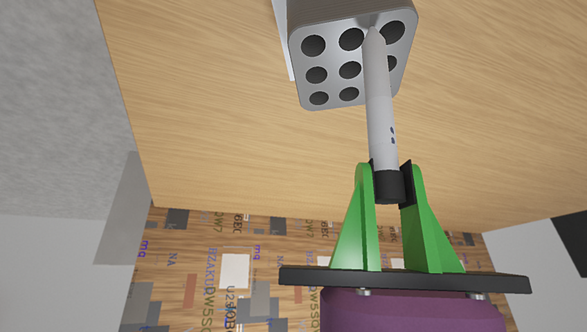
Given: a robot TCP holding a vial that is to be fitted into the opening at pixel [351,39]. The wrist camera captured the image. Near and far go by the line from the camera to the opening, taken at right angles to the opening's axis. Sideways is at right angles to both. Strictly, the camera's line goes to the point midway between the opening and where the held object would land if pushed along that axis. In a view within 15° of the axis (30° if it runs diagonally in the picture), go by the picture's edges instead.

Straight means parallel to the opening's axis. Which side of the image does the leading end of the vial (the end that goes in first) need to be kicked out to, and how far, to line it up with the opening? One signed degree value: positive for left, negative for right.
7°

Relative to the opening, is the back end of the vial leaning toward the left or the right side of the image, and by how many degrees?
Toward the left side, 7 degrees

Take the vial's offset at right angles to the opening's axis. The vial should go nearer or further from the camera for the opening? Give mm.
Further, 2.0 mm.

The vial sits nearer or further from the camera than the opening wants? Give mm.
Nearer, 2.0 mm.

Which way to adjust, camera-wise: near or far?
Far.

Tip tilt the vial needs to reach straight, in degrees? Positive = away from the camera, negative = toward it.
+7°

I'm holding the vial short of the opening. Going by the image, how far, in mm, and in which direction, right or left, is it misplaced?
11.8 mm, right

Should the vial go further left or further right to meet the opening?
left
